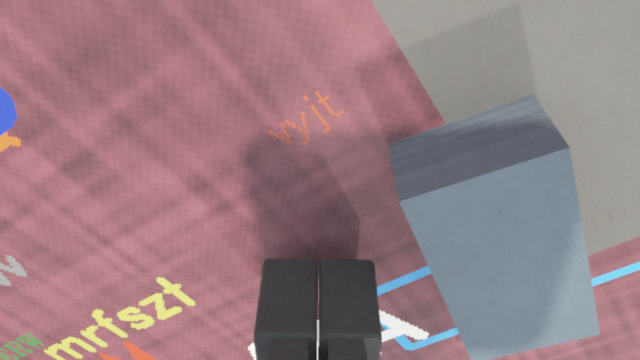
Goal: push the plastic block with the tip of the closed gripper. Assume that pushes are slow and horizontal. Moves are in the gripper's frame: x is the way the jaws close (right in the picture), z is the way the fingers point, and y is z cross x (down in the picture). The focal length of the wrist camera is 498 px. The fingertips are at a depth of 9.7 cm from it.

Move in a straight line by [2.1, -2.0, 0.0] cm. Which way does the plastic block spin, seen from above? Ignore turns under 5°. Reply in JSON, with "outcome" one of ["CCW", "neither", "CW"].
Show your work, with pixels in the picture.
The push goes from [318, 287] to [445, 211].
In the picture, it goes mostly right.
The center of mass is at [499, 243]. Projected to the push's height, it's at [496, 236].
The push's line passes above the center of mass.
Pushing right, above the center of mass, turns it clockwise.
Answer: {"outcome": "CW"}

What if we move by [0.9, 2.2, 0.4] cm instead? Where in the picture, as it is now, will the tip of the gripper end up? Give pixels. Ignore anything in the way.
[358, 337]

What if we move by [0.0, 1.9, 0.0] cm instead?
[317, 343]

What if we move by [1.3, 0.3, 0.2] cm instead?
[383, 292]
